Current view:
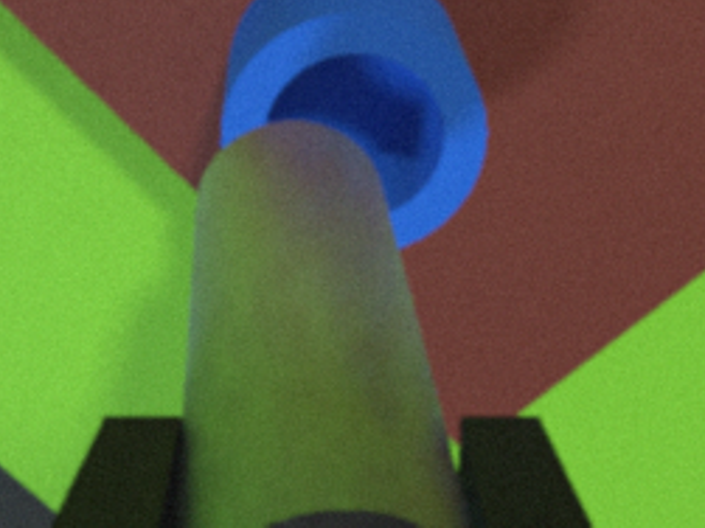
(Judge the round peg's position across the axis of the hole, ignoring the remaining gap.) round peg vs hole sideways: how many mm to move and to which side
6 mm, right
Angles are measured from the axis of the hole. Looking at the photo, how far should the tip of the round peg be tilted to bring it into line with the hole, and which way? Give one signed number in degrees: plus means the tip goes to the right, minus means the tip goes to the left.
2°
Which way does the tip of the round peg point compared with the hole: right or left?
Left
